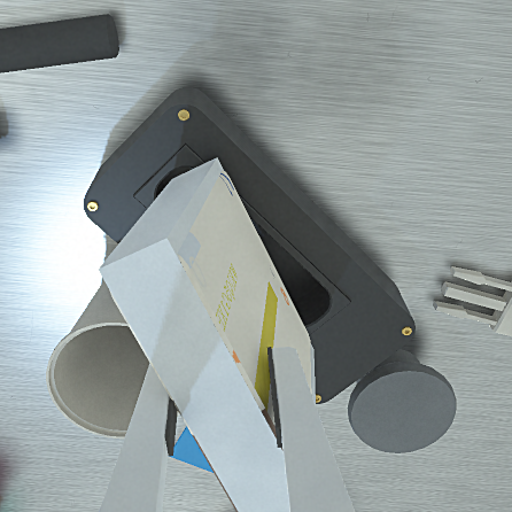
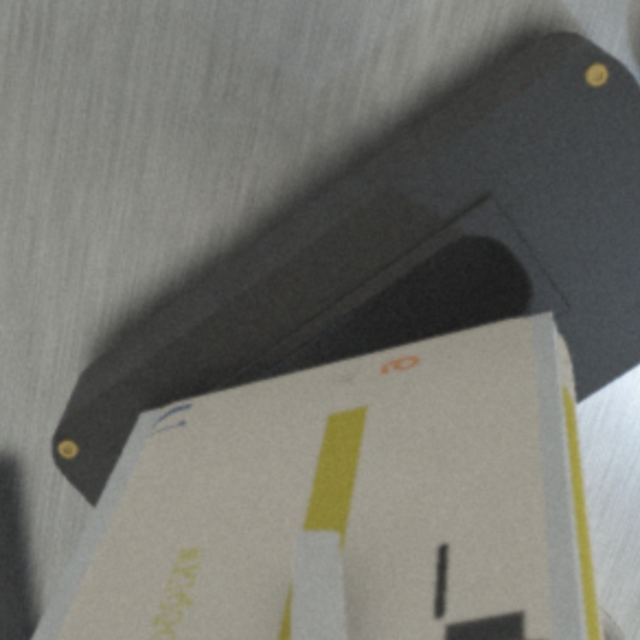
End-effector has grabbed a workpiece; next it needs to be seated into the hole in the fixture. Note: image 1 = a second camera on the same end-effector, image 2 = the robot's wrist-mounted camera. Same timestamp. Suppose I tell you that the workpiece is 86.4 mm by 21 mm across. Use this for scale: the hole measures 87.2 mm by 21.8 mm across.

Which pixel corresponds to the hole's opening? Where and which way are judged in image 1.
(246, 251)
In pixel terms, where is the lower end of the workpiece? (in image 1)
(245, 268)
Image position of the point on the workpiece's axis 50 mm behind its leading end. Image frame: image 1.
(232, 326)
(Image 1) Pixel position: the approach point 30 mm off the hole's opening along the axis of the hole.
(249, 289)
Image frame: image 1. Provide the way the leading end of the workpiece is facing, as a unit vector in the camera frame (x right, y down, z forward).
[0.12, -0.32, 0.94]
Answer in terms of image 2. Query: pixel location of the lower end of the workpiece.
(354, 404)
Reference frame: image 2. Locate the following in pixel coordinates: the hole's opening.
(338, 384)
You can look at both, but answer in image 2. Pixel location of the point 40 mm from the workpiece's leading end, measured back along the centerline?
(331, 521)
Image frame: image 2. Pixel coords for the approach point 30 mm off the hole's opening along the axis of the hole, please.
(341, 450)
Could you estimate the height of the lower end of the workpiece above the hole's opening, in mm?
7.8 mm
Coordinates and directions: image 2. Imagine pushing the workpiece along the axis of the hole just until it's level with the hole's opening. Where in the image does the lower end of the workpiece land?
(352, 388)
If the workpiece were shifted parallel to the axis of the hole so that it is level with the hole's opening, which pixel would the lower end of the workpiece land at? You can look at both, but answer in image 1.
(245, 258)
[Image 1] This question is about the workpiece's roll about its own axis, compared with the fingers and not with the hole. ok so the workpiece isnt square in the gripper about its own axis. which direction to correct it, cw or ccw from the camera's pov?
cw
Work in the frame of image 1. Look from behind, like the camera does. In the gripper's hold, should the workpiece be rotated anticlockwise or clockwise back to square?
It should be rotated clockwise by 21 degrees.
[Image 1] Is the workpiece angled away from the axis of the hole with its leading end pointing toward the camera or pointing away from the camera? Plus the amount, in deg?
Away, 7°
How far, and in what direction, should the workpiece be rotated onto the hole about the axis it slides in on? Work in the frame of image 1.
18 degrees counterclockwise
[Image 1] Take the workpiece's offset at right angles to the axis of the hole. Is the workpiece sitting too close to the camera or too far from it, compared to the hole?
Too far
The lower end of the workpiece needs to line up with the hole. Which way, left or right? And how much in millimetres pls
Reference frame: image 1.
Right, 0.7 mm
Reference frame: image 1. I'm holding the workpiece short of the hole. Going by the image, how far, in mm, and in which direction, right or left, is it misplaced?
0.7 mm, left
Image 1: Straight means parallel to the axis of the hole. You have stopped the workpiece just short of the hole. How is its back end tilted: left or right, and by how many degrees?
Left, 6°
